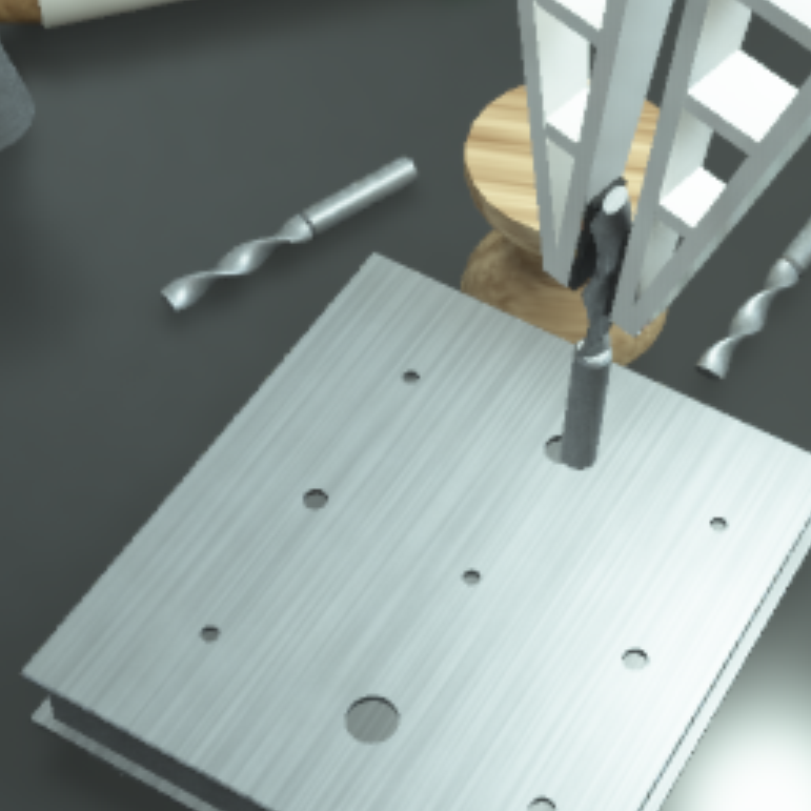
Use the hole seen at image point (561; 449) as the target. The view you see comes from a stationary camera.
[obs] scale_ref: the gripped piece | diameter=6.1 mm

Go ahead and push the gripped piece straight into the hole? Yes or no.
No. Shift the gripped piece 3.0 mm left and 28.1 mm to the far side. Then push it straight in.
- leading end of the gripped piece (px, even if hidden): (578, 456)
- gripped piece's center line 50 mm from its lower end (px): (607, 251)
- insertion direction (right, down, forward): [-0.07, 0.66, 0.75]
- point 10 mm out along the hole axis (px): (564, 416)
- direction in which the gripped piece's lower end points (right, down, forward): [-0.09, 0.67, 0.74]
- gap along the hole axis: 36.2 mm
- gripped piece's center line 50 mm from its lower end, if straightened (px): (597, 253)
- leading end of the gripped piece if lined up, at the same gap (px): (572, 323)
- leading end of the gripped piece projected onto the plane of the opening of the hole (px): (566, 579)
